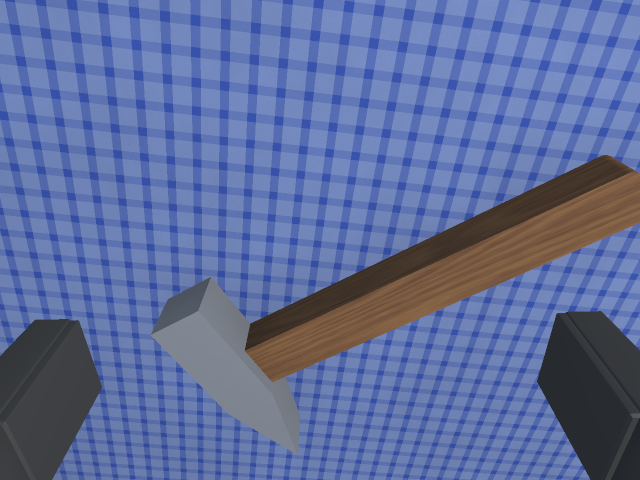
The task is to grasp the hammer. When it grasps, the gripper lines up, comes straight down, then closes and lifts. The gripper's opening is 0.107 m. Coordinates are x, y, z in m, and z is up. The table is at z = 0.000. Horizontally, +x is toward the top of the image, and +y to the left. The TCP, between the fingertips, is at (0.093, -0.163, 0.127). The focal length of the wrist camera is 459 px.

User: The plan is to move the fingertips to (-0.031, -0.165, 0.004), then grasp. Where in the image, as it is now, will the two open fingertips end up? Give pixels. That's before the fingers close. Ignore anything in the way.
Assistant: (233, 365) and (411, 363)

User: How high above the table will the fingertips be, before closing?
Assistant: 0.004 m

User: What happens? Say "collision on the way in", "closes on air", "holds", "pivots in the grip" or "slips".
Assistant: collision on the way in

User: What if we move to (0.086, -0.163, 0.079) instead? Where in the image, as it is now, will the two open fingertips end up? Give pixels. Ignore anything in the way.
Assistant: (159, 270) and (478, 265)

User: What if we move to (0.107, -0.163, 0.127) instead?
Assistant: (77, 308) and (559, 301)
